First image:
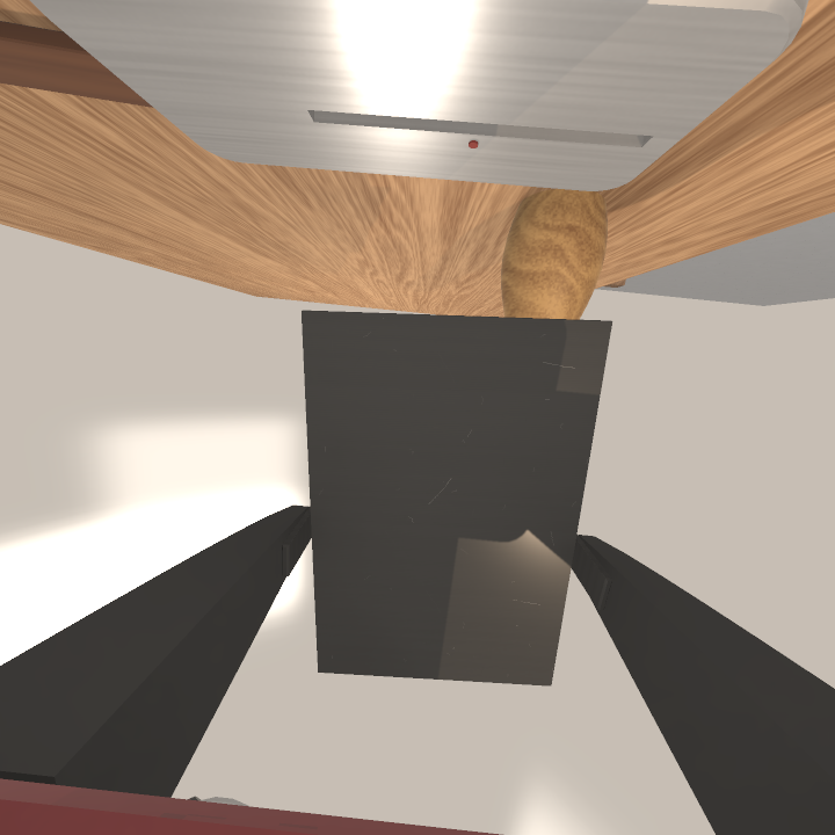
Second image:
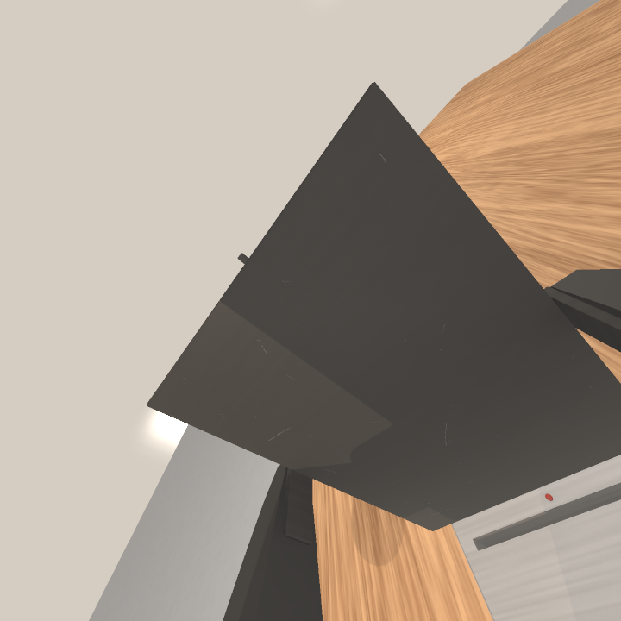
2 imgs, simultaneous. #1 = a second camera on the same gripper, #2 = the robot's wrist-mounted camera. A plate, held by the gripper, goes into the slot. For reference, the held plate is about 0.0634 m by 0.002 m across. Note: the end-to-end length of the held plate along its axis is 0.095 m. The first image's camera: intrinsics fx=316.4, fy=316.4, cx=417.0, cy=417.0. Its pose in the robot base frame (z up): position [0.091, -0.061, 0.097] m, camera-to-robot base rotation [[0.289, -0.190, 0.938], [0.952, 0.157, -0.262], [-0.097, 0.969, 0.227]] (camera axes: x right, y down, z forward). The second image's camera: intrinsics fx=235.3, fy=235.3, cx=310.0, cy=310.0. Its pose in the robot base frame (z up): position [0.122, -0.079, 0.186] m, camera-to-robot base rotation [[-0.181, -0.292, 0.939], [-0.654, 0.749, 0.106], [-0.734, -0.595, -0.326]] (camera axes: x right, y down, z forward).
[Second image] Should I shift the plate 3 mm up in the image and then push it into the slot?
Not yet. Tilt the plate's rear end 4° right, pivoting on its leading end. Then make that move, and slide it straight in.
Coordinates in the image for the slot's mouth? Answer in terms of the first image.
(476, 128)
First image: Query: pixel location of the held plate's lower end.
(454, 315)
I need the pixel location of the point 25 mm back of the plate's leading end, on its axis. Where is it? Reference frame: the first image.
(448, 432)
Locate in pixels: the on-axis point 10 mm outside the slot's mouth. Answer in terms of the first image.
(469, 187)
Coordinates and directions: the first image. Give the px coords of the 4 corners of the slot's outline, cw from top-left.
(307, 109), (653, 136), (641, 147), (314, 122)
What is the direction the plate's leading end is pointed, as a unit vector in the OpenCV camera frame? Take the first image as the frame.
[0.04, -0.97, -0.23]
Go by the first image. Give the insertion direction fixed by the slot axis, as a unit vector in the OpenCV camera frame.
[0.10, -0.97, -0.23]
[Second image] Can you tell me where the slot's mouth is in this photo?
(561, 512)
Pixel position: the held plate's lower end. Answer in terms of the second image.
(525, 488)
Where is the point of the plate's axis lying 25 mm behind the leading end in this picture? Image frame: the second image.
(474, 455)
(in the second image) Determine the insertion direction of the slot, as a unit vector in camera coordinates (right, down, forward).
[0.73, 0.60, 0.33]
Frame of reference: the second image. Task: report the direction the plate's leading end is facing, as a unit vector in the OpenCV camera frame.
[0.77, 0.55, 0.30]
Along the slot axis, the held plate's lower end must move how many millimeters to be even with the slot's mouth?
35 mm
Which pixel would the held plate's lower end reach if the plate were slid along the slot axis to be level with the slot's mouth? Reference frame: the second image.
(571, 525)
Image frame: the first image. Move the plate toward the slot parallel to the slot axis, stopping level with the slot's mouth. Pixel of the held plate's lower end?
(478, 116)
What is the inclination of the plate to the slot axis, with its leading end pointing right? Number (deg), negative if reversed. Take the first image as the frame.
-4
